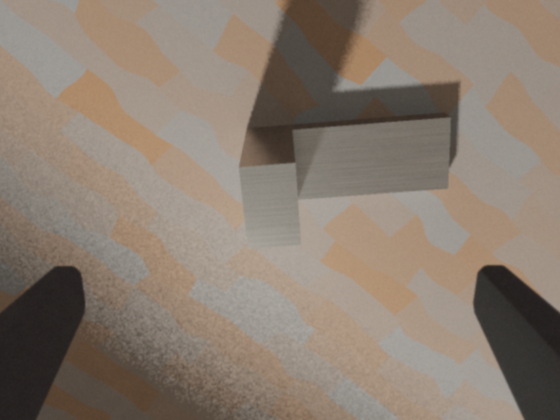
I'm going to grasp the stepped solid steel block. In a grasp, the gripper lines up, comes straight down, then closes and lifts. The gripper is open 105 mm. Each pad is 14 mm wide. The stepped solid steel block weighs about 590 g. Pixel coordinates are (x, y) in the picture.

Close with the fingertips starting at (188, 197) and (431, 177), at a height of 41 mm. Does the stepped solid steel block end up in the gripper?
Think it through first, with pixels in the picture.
Way in: clear.
The fingers overlap it by 21 mm from their tips.
Width at the pads: 21 mm
Once gripped, the pads press on it head-on.
Weight: about 590 g
Center of mass: (309, 171), 17 mm horizontally from the middle of where it's gripped
The pads can hold that.
Answer: Yes.
